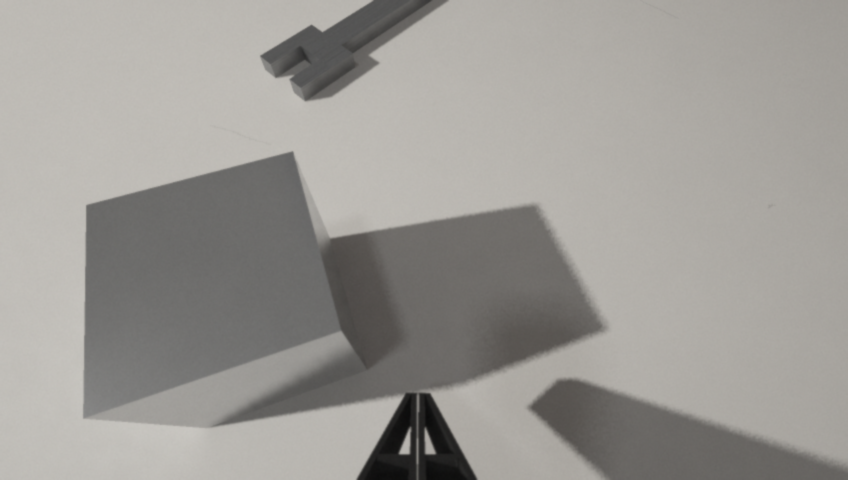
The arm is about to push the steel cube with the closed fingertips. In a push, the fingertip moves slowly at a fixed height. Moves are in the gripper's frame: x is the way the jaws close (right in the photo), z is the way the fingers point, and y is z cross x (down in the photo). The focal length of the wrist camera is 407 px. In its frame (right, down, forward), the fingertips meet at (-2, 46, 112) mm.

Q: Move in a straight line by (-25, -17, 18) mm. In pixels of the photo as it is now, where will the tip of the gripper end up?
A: (335, 321)

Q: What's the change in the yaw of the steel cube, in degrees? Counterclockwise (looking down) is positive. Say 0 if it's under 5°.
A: 7
